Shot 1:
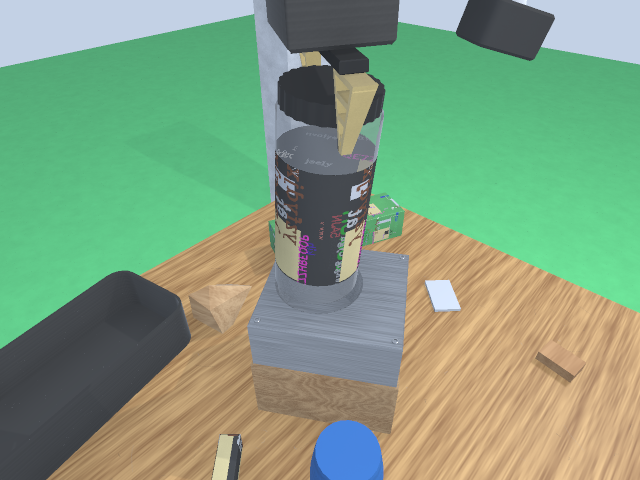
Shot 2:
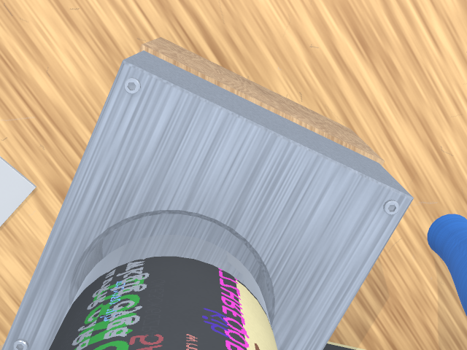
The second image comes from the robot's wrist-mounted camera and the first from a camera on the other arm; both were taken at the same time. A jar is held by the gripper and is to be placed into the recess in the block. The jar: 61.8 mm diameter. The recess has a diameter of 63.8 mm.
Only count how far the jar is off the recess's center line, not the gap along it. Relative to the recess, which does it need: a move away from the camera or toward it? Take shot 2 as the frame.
toward
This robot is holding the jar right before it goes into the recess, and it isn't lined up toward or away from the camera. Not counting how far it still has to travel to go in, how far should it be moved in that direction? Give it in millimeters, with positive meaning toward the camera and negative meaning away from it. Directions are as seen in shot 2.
+2.6 mm
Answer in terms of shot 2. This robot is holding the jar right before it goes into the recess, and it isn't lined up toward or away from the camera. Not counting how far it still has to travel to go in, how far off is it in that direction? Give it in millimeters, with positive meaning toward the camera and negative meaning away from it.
-2.6 mm
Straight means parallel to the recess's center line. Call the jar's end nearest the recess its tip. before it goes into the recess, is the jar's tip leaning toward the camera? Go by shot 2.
no
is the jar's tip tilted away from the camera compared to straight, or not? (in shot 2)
yes
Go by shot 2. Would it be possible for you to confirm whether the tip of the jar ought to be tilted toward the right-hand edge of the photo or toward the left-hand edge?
It ought to be tilted toward the right-hand edge.
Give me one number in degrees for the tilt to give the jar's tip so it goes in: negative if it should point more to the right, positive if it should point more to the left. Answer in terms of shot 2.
-2°
